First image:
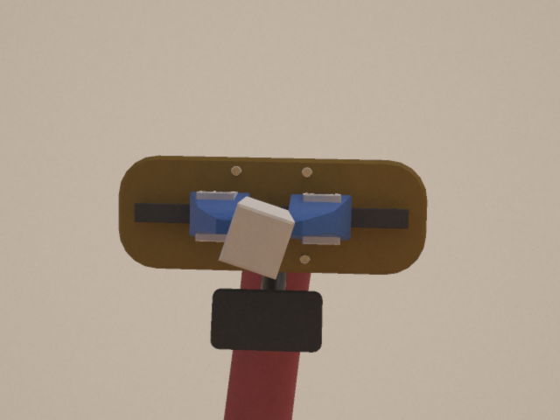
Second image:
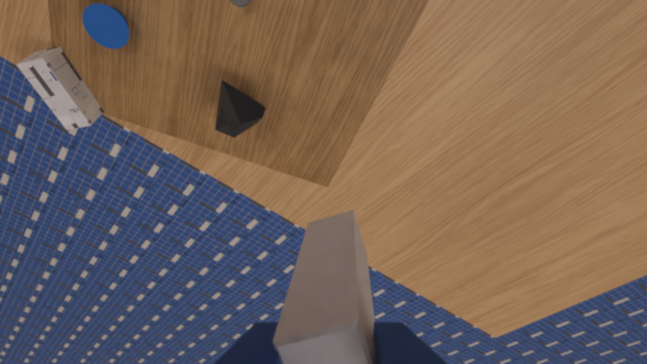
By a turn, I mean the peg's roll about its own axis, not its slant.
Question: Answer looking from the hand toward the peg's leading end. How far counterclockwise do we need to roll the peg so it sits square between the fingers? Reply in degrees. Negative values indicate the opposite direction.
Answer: -18
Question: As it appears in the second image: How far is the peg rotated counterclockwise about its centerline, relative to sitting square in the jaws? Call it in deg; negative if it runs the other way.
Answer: 18
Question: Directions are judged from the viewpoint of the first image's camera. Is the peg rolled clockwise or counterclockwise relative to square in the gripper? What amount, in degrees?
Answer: 18° clockwise
